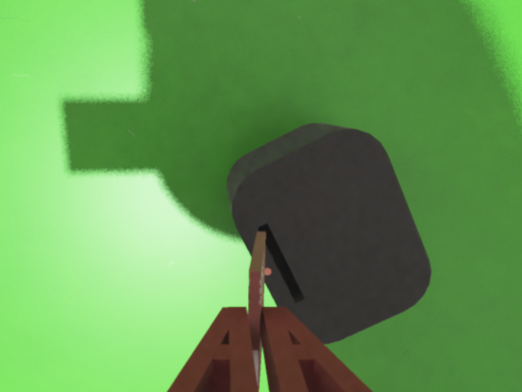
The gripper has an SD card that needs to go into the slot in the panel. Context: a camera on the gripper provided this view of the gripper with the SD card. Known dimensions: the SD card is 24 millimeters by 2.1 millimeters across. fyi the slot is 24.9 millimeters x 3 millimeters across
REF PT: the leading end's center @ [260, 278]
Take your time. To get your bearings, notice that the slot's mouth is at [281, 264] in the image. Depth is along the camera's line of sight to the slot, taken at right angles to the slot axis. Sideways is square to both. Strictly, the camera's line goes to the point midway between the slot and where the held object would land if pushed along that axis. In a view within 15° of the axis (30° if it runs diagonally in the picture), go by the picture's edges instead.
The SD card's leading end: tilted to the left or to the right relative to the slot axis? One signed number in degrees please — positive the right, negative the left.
6.6

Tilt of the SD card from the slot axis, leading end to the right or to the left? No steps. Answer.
Right

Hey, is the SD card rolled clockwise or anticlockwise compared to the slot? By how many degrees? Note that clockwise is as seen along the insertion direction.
26.8° clockwise

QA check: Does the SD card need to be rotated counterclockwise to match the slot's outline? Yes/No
Yes

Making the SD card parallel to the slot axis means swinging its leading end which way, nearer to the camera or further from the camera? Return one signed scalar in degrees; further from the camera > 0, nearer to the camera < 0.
-10.2

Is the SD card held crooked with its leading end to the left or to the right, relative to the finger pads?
Right

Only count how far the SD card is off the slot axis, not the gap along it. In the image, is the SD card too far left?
Yes

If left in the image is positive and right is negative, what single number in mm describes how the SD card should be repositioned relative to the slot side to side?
-6.5 mm
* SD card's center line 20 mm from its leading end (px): [256, 311]
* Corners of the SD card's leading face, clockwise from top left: [257, 231], [265, 231], [263, 324], [255, 324]
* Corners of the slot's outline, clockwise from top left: [257, 227], [267, 223], [305, 299], [295, 303]
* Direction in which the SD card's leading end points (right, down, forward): [0.14, -0.11, 0.98]
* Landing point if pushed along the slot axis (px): [256, 265]
